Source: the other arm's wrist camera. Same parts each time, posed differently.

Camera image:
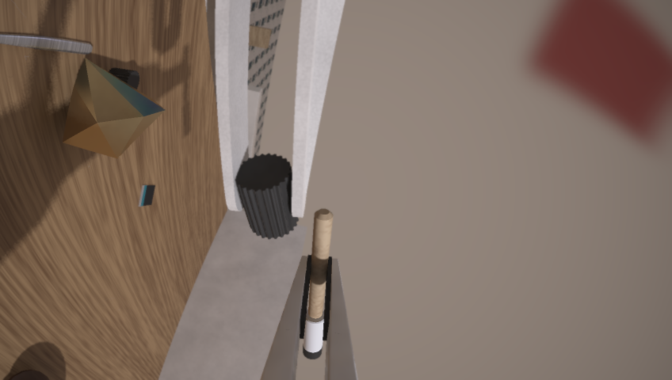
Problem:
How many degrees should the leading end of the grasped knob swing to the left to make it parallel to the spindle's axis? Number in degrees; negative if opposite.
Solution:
+7.2
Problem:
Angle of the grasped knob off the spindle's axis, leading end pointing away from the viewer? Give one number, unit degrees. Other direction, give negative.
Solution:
+13.2
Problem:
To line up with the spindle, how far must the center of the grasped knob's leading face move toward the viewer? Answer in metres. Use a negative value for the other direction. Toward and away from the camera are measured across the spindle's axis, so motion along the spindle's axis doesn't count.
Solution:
-0.010
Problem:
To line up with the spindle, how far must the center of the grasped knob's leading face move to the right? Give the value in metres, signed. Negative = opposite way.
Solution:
+0.020
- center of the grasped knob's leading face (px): (273,219)
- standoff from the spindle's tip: 0.003 m

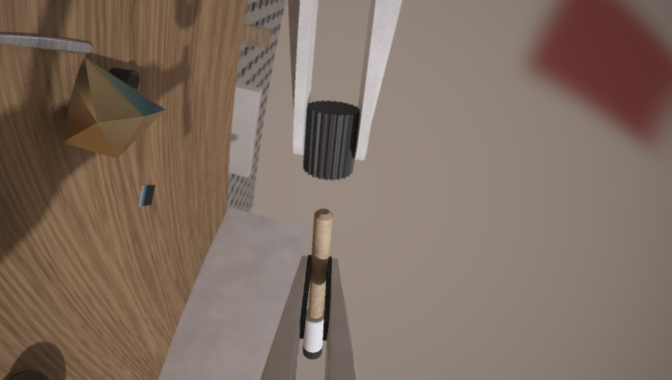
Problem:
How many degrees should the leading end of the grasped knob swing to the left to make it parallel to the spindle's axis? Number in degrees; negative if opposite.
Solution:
0.0
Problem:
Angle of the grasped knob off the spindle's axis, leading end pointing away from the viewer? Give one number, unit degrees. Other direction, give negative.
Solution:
0.0
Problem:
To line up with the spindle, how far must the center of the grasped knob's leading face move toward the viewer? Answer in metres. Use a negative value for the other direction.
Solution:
0.000
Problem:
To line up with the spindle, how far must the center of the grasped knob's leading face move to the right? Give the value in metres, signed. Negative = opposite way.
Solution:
0.000
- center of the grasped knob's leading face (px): (327,168)
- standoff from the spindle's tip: 0.020 m
